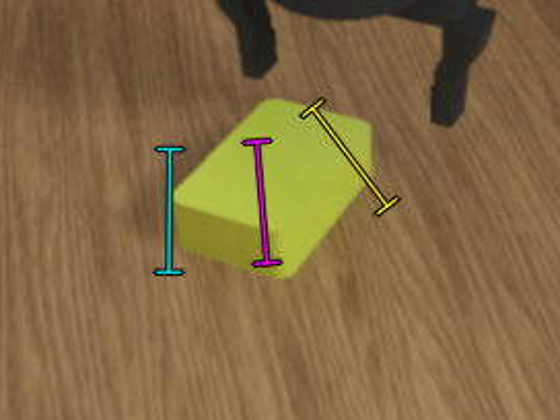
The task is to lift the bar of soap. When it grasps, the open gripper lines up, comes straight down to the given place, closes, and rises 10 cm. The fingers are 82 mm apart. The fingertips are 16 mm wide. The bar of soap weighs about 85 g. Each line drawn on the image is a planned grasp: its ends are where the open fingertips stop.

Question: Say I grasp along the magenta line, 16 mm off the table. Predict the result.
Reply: A finger hits the bar of soap on the way in.
